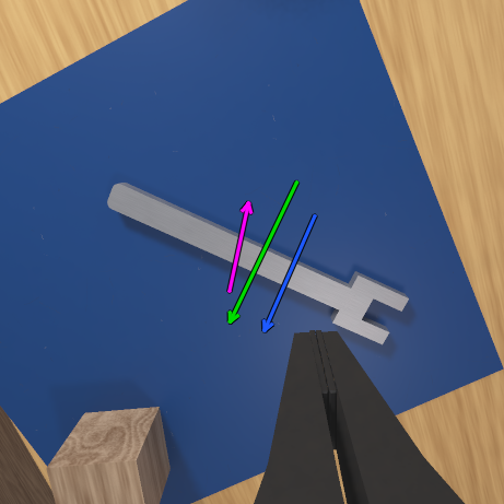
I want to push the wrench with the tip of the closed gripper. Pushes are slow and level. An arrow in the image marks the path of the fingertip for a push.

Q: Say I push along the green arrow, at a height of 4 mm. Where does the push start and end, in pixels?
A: From (296, 182) to (230, 321)

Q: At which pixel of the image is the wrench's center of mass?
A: (273, 265)

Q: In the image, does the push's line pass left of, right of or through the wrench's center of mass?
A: Left of it

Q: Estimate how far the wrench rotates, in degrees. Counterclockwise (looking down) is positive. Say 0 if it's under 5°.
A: 32
